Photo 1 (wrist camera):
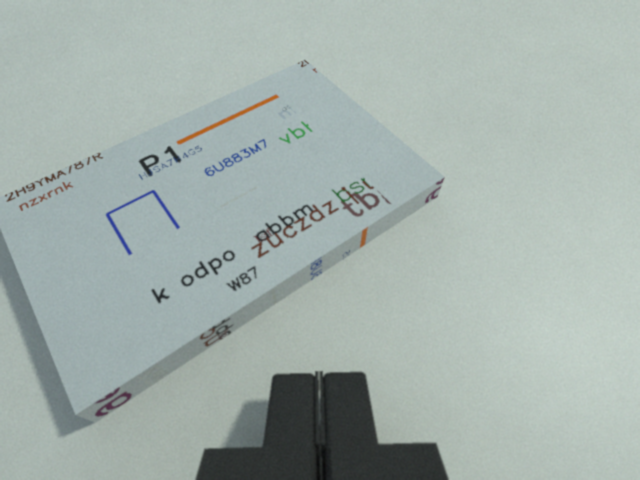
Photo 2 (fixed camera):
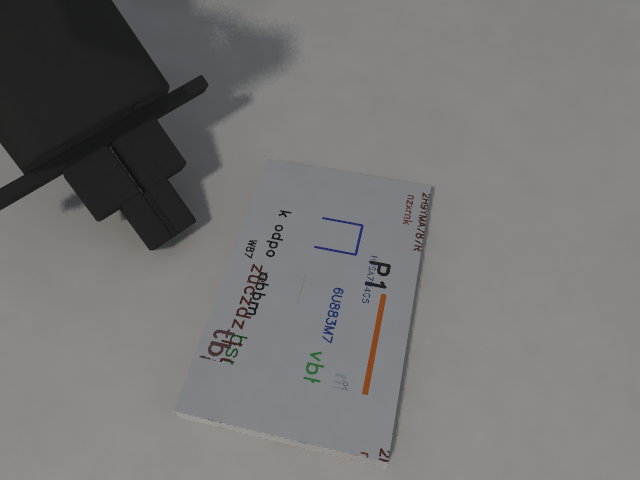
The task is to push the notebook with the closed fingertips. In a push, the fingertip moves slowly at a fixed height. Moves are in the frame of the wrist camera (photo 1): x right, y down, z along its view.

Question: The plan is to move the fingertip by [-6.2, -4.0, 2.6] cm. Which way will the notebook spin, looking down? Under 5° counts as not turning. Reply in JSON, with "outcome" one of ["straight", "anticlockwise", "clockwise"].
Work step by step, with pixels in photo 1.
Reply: The push goes from [319, 393] to [128, 240].
In photo 1, it goes mostly left.
The center of mass is at [224, 199].
The push's line passes below the center of mass.
Pushing left, below the center of mass, turns it clockwise.
Answer: {"outcome": "clockwise"}

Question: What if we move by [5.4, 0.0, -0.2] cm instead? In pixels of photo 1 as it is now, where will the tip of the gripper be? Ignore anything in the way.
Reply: [530, 395]

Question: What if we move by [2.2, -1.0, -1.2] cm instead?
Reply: [414, 369]
